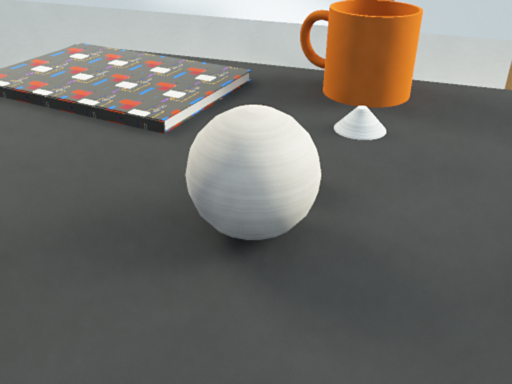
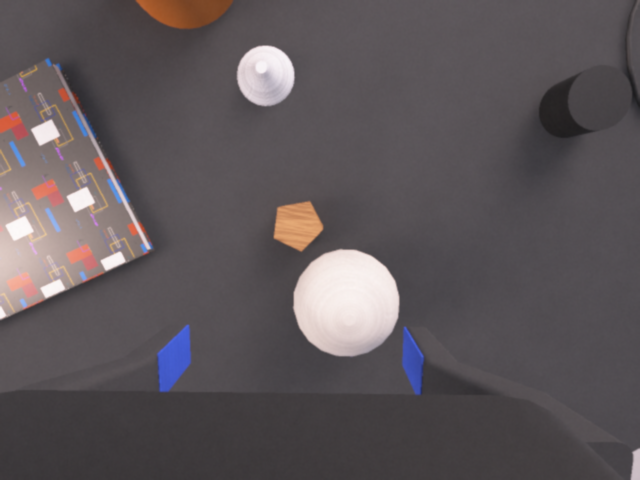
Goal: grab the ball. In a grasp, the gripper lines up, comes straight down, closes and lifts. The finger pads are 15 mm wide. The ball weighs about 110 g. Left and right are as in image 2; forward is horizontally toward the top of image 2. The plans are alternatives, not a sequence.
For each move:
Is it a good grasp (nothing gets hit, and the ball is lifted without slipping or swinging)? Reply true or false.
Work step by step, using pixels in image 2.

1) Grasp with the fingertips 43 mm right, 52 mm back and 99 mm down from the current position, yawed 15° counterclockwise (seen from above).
Open fingertips: (316, 372) and (432, 343)
Their height above the table: 50 mm
Way in: clear.
The fingers overlap it by 5 mm from their tips.
They only catch its edge, so the first finger pushes it aside.
Answer: false

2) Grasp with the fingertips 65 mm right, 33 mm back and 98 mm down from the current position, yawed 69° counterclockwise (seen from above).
Open fingertips: (385, 383) and (432, 276)
Their height above the table: 50 mm
Way in: clear.
Between the pads: nothing. They close 3 mm to the side of it.
Answer: false

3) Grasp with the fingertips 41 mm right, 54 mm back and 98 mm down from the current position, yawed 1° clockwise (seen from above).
Open fingertips: (311, 360) and (431, 363)
Their height above the table: 51 mm
Way in: clear.
The fingers overlap it by 6 mm from their tips.
They only catch its edge, so the first finger pushes it aside.
Answer: false

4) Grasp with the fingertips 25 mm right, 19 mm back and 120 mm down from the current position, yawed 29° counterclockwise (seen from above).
Open fingertips: (296, 325) and (394, 274)
Their height above the table: 28 mm
Way in: clear.
The fingers overlap it by 43 mm from their tips.
Width at the pads: 71 mm
Once gripped, the pads press on it head-on.
Weight: about 110 g
Center of mass: (345, 301), 1 mm horizontally from the middle of where it's gripped
The pads can hold that.
Answer: true
